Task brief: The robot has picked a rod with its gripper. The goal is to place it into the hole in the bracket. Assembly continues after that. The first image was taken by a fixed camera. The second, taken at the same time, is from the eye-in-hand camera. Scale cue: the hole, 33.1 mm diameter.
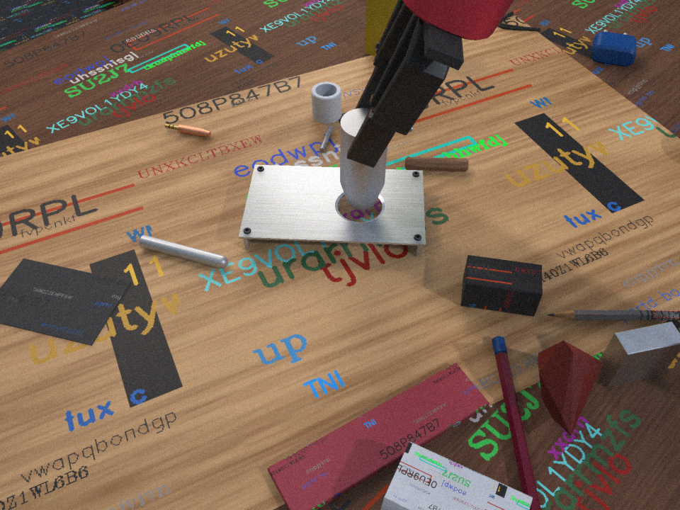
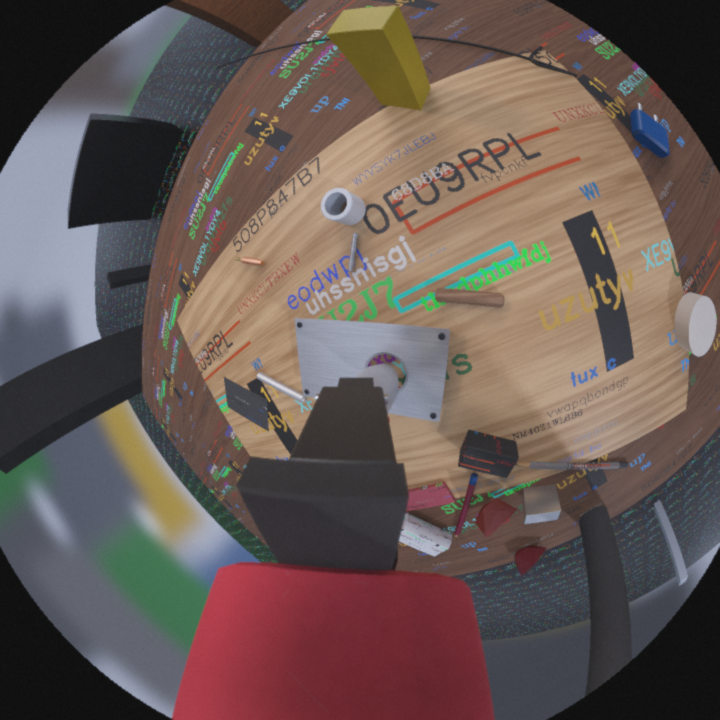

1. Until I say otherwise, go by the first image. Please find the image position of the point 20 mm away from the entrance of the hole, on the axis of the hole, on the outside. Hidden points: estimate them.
x=360, y=185
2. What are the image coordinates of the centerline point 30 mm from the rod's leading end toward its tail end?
x=362, y=168
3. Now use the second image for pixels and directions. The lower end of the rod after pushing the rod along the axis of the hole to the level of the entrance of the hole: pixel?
x=386, y=373
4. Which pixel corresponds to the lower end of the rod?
x=384, y=376
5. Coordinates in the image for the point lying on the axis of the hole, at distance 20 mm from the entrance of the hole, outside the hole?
x=377, y=384
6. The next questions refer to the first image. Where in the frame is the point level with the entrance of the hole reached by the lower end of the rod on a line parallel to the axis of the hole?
x=361, y=204
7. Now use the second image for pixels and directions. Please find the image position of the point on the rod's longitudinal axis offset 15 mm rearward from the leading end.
x=379, y=384
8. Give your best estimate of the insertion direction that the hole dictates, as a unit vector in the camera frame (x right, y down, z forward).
[0.39, -0.34, 0.86]
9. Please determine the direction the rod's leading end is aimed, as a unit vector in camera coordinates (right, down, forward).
[0.38, -0.34, 0.86]
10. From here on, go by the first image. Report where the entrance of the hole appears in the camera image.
x=360, y=205
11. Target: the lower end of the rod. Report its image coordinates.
x=361, y=199
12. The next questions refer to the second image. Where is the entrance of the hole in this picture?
x=385, y=374
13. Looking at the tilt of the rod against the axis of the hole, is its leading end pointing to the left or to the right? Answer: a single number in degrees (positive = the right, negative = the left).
-1
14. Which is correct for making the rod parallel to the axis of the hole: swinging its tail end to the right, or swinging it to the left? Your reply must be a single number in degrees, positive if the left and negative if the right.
1
